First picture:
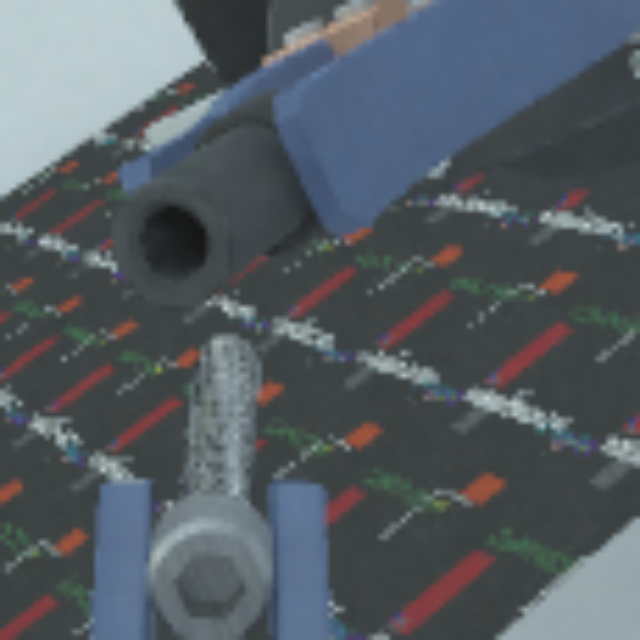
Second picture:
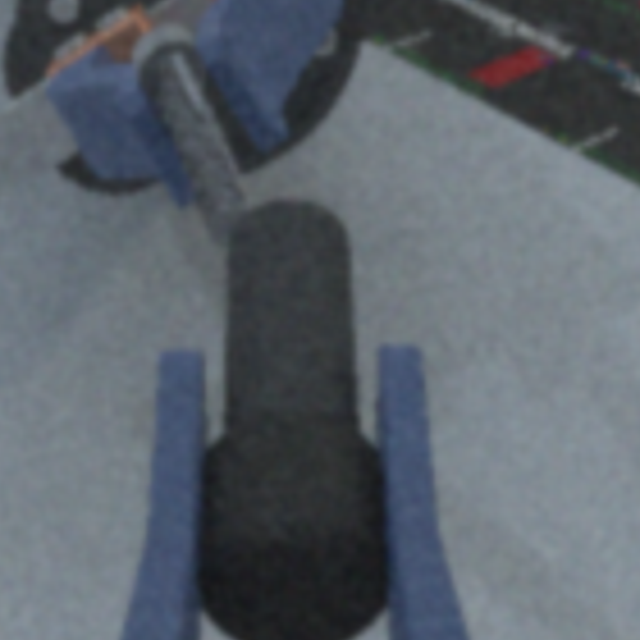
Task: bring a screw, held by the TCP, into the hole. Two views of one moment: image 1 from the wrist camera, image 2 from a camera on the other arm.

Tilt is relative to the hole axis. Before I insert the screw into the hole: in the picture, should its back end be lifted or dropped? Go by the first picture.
Lifted
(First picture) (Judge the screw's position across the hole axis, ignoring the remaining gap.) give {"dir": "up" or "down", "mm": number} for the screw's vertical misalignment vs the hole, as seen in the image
{"dir": "down", "mm": 5.6}
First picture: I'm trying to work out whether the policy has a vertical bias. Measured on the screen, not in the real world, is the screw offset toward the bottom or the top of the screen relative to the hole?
Bottom
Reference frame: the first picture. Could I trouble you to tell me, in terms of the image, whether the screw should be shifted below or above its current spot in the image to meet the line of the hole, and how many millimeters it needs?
Above, 5.6 mm
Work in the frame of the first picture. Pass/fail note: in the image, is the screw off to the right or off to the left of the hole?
Off to the right
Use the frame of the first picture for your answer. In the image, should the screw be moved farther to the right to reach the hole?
No
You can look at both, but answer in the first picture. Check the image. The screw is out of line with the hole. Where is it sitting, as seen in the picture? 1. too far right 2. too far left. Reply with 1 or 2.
1
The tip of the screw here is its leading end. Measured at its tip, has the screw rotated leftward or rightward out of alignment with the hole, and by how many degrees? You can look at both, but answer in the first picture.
Leftward, 17.1°
